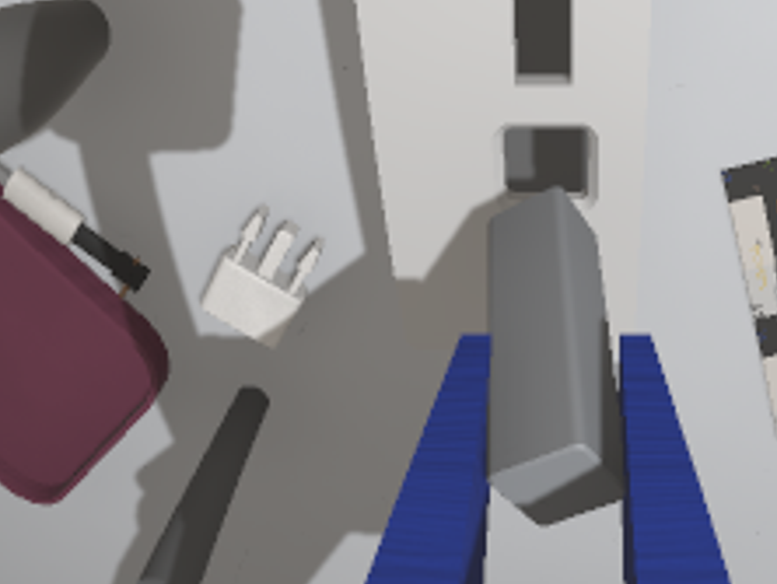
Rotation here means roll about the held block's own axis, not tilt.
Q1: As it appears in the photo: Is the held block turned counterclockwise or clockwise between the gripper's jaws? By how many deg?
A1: 28.4° counterclockwise
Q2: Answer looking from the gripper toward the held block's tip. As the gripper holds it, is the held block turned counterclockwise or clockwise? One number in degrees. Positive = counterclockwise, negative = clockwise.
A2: 28.4
